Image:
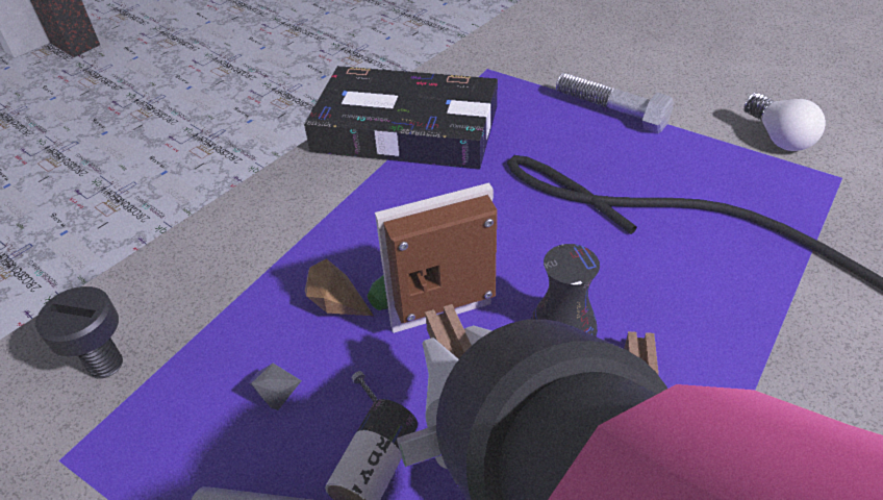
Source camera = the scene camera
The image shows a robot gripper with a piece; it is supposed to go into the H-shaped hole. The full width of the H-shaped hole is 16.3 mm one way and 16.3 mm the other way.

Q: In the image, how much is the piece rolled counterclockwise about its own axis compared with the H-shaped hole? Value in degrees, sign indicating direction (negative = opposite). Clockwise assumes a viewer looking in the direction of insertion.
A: 0
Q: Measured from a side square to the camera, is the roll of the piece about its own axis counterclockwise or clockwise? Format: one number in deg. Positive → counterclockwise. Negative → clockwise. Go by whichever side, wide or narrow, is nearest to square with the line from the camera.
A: -13
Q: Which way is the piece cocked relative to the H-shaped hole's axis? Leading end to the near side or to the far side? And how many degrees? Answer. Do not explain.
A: 0 degrees
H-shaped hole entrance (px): (424, 280)
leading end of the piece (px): (439, 316)
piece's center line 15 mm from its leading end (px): (448, 338)
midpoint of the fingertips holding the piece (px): (452, 349)
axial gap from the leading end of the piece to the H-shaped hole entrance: 25 mm
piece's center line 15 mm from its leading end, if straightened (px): (448, 338)
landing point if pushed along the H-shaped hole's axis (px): (423, 281)
